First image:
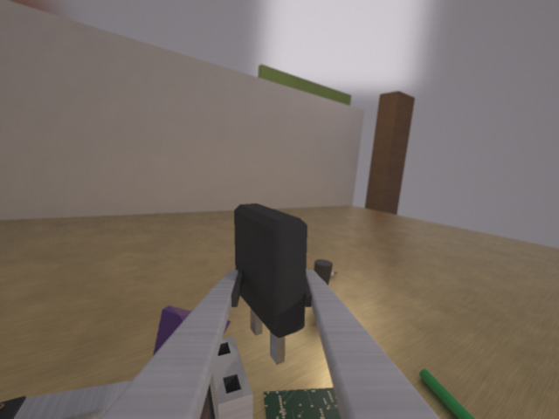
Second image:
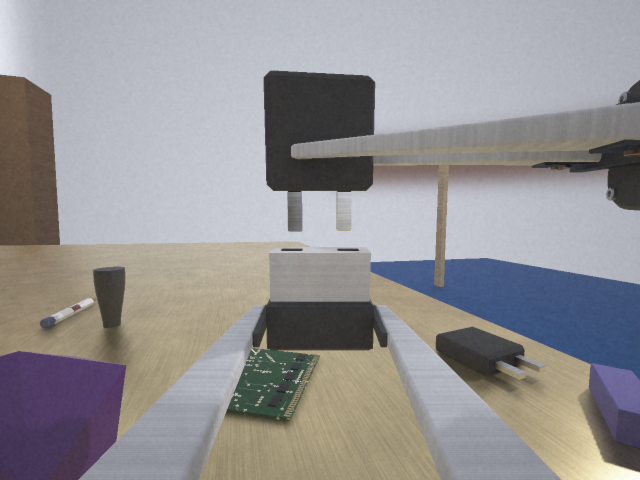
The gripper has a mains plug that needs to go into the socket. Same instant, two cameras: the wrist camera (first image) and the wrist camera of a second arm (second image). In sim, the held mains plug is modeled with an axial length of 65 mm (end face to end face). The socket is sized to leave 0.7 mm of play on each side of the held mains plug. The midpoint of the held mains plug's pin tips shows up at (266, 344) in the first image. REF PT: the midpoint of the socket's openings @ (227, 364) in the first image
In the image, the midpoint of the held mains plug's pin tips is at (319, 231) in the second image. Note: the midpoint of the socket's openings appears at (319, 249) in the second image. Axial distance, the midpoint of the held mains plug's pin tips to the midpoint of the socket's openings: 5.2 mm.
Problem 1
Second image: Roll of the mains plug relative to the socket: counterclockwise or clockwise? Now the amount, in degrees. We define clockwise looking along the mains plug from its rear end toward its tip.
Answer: counterclockwise, 8°

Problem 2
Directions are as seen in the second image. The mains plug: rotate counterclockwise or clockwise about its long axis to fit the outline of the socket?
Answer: clockwise

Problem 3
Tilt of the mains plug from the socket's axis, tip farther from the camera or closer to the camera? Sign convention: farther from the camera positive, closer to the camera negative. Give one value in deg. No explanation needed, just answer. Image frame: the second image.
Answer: 0

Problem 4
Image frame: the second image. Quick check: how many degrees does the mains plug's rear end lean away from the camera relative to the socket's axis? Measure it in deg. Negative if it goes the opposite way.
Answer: 0

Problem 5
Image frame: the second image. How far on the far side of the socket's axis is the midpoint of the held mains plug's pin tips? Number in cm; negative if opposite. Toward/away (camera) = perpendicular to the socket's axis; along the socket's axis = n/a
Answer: 1.86

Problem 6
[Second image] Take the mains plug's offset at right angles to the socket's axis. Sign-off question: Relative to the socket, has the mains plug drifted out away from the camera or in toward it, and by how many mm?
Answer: Out away from the camera, 18.6 mm

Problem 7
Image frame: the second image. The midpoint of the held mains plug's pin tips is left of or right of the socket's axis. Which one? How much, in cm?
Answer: left, 0.02 cm

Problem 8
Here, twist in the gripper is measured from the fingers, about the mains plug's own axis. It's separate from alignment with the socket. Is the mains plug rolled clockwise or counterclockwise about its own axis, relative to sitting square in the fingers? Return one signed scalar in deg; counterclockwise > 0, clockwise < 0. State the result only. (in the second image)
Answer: 28
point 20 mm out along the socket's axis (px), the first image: (226, 324)
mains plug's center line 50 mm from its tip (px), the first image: (266, 243)
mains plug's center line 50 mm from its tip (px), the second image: (319, 114)
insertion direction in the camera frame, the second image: [0.00, 0.99, 0.15]
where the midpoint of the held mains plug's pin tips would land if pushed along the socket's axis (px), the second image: (319, 242)
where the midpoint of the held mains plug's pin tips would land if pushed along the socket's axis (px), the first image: (266, 354)
